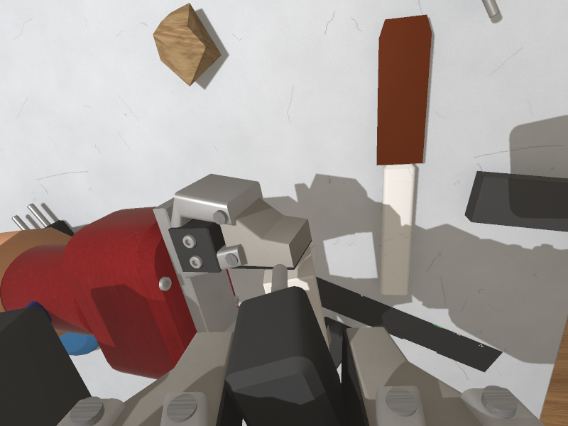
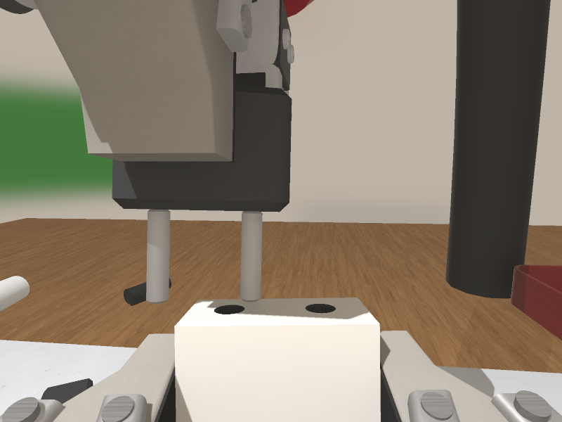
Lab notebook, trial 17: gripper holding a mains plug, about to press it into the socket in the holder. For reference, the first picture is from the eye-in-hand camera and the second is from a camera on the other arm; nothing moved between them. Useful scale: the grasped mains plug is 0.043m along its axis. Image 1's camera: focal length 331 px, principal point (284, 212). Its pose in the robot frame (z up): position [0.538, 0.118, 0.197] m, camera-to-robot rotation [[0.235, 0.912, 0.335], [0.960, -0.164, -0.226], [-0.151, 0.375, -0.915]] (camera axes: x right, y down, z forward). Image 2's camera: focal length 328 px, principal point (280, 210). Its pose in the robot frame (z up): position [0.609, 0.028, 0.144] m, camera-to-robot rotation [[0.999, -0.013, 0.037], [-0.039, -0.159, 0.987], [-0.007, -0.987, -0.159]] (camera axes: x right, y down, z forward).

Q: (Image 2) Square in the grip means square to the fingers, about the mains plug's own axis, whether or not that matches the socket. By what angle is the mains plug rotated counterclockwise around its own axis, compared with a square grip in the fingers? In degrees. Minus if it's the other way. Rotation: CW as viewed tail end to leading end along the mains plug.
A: 17
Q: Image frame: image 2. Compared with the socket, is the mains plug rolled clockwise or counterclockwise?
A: Counterclockwise
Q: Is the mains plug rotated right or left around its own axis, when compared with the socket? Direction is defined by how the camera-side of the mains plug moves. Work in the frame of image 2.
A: Right
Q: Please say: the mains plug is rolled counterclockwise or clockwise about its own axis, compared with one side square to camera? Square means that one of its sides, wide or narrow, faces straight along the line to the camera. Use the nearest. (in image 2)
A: Clockwise
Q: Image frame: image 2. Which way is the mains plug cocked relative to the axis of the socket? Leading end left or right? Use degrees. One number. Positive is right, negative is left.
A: -2
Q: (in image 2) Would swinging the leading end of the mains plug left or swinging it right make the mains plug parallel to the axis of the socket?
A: Right
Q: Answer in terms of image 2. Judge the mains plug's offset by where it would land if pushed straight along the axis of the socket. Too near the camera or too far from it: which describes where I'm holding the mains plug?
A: Too far from it.
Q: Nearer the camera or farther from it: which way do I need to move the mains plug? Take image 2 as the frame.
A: Nearer the camera.
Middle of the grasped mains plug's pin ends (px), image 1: (290, 294)
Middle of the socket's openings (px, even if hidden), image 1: (298, 329)
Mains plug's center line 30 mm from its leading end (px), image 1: (292, 377)
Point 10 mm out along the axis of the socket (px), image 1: (299, 352)
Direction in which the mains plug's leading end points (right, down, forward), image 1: [0.00, -0.38, 0.93]
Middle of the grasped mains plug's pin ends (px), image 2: (204, 300)
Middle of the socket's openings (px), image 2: (275, 308)
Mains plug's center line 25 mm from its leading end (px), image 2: (207, 180)
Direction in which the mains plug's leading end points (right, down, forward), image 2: [-0.02, 1.00, 0.01]
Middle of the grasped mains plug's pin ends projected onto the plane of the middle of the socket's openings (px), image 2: (205, 309)
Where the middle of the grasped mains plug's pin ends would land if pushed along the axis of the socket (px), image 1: (290, 291)
